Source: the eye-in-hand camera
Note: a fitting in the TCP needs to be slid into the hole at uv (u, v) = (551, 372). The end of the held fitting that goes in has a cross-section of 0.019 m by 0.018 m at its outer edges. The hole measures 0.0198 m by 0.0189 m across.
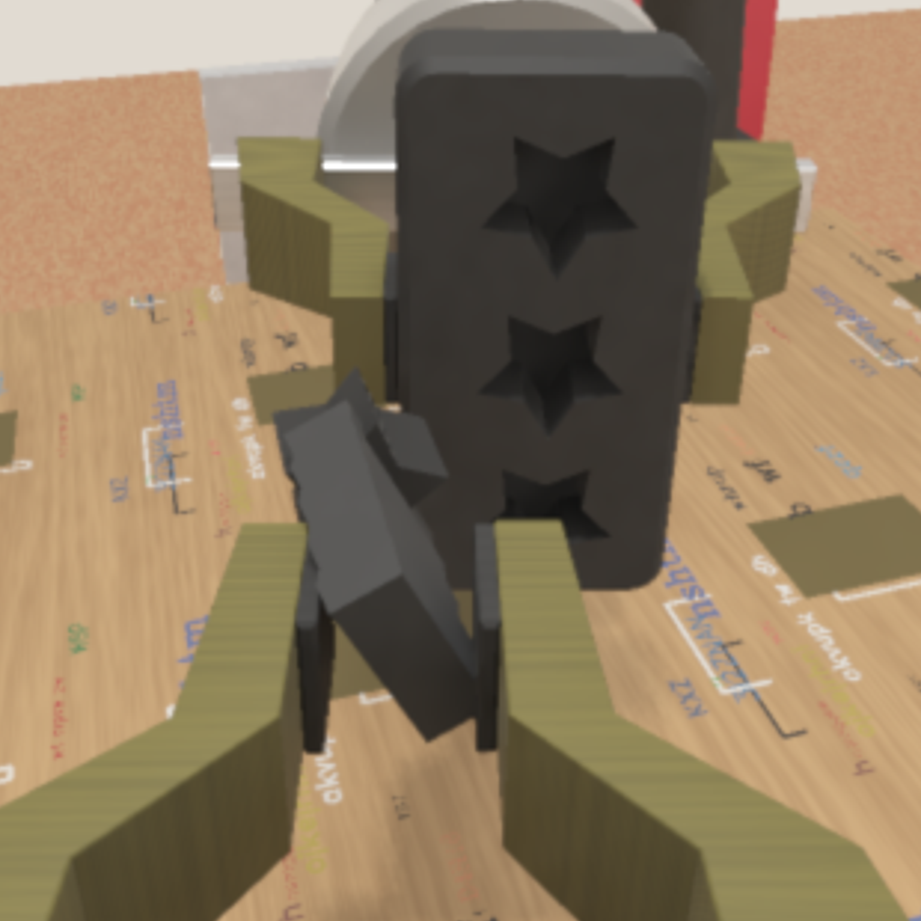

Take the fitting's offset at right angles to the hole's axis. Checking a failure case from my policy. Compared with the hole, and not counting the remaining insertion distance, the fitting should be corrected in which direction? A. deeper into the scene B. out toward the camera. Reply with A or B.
B

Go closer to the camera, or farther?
Closer.

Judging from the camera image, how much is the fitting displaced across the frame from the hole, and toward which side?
26.7 mm toward the left

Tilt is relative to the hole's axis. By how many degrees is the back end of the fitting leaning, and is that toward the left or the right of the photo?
12.6°, toward the right.

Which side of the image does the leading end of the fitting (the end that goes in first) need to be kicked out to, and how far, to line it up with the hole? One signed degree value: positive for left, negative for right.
-12.6°

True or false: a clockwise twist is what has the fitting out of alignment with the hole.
False

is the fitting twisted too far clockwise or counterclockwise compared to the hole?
counterclockwise

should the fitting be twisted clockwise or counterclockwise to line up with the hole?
clockwise
